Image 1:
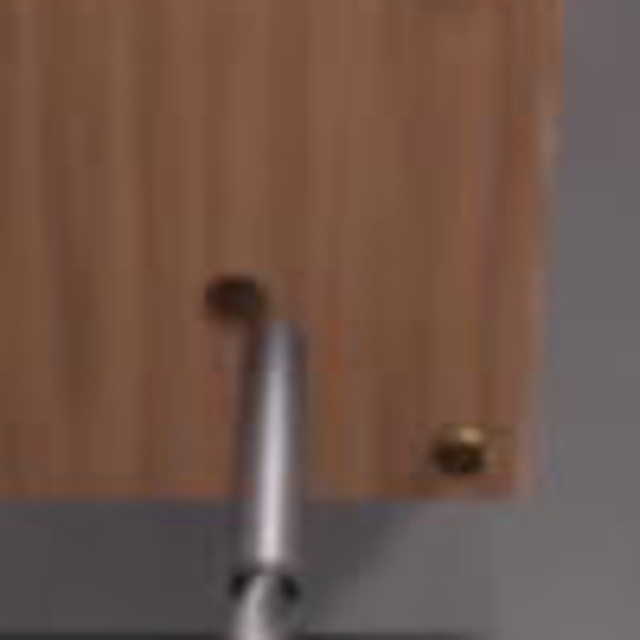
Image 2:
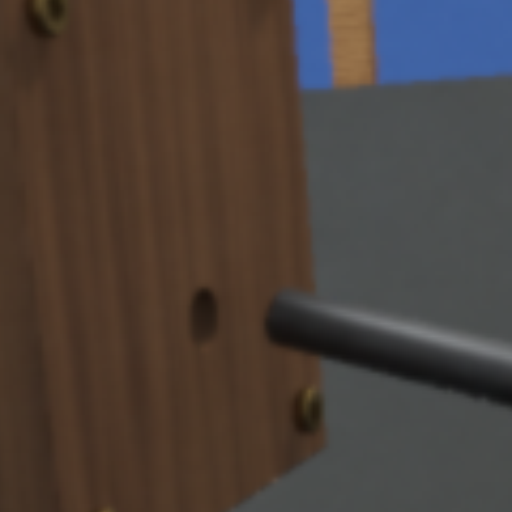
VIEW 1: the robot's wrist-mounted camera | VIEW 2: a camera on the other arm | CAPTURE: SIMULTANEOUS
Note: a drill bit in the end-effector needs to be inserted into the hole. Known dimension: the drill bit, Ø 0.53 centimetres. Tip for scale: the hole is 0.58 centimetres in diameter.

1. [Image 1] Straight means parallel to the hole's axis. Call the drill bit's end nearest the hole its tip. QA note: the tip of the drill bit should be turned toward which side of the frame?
Left
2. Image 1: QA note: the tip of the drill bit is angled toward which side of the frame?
Right
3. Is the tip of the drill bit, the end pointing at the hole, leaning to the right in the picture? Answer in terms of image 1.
Yes
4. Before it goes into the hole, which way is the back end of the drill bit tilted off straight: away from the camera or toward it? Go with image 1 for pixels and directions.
The back end is tilted 13° away from the camera.
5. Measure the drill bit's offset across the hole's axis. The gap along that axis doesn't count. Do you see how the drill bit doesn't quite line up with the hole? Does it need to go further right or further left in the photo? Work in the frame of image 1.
It needs to go further left.
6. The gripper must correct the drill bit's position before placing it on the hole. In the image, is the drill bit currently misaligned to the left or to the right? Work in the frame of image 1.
To the right
